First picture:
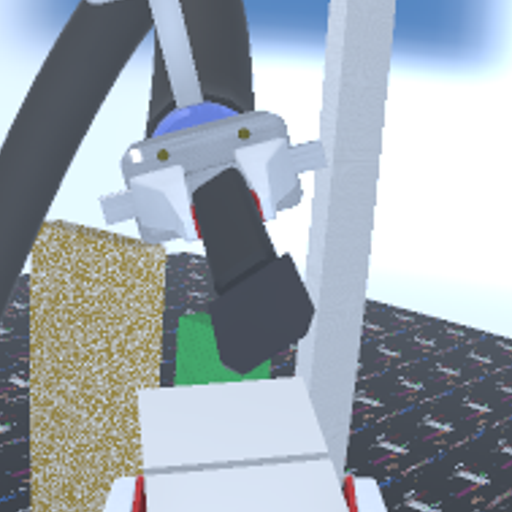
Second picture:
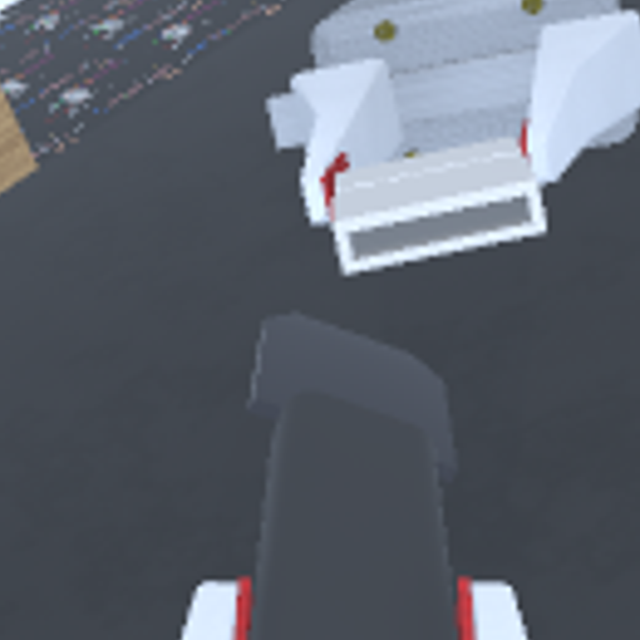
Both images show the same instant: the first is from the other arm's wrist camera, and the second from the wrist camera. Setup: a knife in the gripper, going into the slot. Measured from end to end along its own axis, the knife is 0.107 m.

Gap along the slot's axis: 25 mm
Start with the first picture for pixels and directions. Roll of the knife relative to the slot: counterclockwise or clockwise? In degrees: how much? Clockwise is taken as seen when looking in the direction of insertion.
33° clockwise
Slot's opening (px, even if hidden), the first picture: (220, 399)
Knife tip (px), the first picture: (273, 354)
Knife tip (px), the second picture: (353, 336)
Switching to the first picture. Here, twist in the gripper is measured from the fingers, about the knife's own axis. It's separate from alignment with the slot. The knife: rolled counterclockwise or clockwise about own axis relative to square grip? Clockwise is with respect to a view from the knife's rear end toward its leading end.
Clockwise
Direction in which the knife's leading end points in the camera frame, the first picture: [0.14, 0.53, -0.84]
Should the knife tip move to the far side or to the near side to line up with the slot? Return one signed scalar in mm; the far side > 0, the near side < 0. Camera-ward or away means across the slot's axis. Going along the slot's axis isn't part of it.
-10
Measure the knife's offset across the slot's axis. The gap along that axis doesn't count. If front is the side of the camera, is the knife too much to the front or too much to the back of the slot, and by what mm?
Too much to the back, 10 mm.
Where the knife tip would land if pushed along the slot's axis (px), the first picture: (294, 421)
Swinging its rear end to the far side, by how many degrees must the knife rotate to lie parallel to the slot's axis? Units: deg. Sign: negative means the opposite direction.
-2
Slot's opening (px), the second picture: (440, 227)
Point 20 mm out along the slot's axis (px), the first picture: (208, 344)
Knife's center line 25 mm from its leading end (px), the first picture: (256, 302)
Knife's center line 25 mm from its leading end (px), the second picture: (353, 402)
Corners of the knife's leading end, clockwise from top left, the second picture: (296, 312), (411, 354), (409, 360), (294, 318)
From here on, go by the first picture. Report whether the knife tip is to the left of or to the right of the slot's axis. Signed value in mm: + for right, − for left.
13
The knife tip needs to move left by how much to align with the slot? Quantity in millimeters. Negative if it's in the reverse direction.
13
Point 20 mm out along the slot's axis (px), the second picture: (447, 259)
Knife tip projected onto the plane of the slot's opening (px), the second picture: (353, 290)
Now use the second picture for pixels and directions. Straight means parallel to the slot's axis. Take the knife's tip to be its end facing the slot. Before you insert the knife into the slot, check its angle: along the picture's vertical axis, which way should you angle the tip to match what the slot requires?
Down
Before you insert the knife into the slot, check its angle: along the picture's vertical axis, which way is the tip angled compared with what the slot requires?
Up
